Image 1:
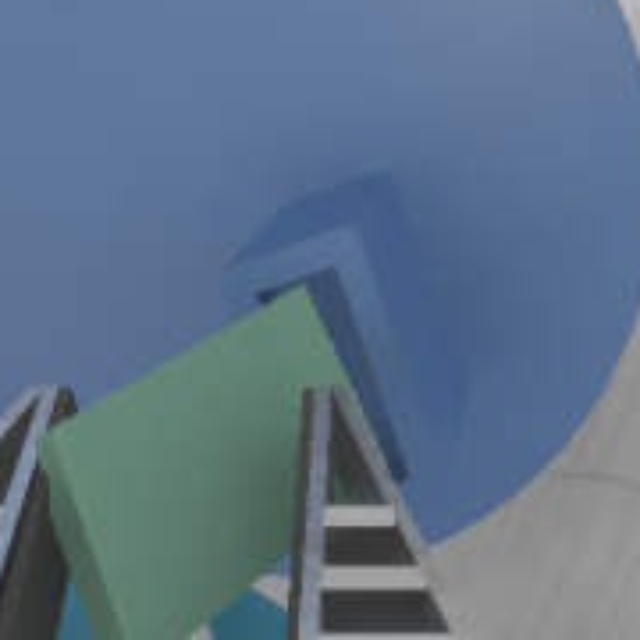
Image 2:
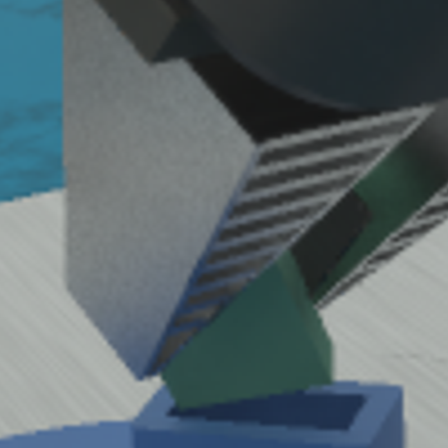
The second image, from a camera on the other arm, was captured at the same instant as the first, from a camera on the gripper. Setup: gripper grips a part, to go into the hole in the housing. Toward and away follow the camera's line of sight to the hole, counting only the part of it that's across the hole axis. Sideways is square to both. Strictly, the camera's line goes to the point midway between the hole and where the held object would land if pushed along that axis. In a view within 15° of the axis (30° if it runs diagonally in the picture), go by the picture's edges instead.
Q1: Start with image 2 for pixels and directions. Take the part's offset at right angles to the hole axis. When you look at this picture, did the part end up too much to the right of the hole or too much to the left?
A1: left
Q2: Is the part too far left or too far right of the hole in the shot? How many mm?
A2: Left, 1 mm
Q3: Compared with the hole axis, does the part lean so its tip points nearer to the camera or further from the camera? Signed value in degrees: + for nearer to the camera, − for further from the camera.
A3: -28
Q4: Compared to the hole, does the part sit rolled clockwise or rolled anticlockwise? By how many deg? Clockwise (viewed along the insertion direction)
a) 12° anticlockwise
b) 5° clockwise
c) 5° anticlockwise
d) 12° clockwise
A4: a
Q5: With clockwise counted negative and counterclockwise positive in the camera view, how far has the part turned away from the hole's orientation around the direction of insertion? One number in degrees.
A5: +12°
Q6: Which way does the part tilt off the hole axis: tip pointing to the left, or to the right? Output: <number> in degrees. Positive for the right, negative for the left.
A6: 14
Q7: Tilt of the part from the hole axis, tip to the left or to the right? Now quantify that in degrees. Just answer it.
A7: 14° right
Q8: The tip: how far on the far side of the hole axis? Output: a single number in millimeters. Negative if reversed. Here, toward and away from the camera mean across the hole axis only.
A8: 2
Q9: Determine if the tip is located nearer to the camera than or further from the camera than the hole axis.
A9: Further
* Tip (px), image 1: (332, 379)
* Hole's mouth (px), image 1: (331, 384)
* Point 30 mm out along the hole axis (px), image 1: (265, 528)
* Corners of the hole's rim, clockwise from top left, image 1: (255, 293), (335, 265), (410, 479), (326, 506)
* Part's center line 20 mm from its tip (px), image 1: (200, 470)
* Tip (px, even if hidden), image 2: (257, 380)
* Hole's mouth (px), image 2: (267, 406)
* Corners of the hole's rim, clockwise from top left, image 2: (192, 382), (369, 395), (347, 431), (164, 416)
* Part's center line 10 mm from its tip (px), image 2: (235, 337)
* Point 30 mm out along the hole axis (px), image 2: (250, 193)
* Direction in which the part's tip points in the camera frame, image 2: [0.17, 0.56, 0.81]
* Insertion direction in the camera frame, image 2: [0.01, 0.90, 0.43]
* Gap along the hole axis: 3 mm
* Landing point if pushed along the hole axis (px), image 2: (259, 400)
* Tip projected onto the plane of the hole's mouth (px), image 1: (337, 368)
